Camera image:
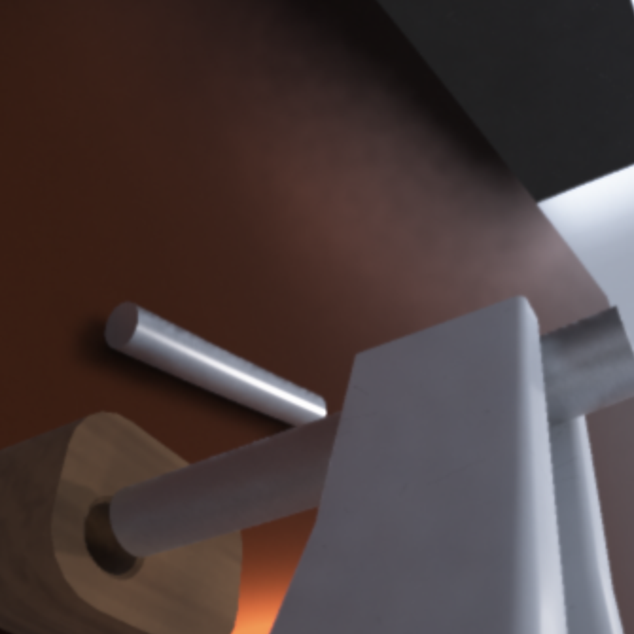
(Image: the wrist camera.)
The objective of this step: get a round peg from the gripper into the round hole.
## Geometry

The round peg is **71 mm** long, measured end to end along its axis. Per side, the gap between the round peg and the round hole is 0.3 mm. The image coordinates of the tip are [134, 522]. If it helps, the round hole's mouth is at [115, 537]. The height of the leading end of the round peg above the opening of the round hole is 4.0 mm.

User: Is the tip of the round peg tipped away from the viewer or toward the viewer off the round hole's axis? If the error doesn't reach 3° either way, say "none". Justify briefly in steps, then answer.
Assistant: If it were straight, the round peg would be seen about 46° from end-on
It's seen about 50° from end-on
Its tail end leans 50 - 46 = 4° away from the viewer, so its tip points toward the viewer
Answer: toward
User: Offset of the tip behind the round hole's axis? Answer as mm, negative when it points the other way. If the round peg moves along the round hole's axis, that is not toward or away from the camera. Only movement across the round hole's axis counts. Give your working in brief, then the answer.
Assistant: Tip at [134, 522], round hole at [115, 537]
Gap along the axis ≈ 4.0 mm
Pushed straight in, it lands at [116, 526]
Its miss has a component of 3.5 px away from the viewer
Scale that way ≈ 4.86 px/mm
Offset = 3.5 / 4.86 = 0.7 mm
Answer: 0.7
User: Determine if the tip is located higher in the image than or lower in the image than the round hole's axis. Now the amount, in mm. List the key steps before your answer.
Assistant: Tip at [134, 522], round hole at [115, 537]
Gap along the axis ≈ 4.0 mm
Pushed straight in, it lands at [116, 526]
Its miss has a component of 10.2 px toward the top of the picture
Scale that way ≈ 7.06 px/mm
Offset = 10.2 / 7.06 = 1.4 mm
Answer: higher, 1.4 mm
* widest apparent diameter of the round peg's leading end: 72 px
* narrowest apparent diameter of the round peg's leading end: 45 px
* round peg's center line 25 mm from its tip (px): [279, 476]
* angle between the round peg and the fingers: 94°
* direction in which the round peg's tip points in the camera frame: [-0.91, 0.37, 0.18]
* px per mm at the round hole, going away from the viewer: 4.9
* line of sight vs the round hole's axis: 44°
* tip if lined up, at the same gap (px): [134, 533]
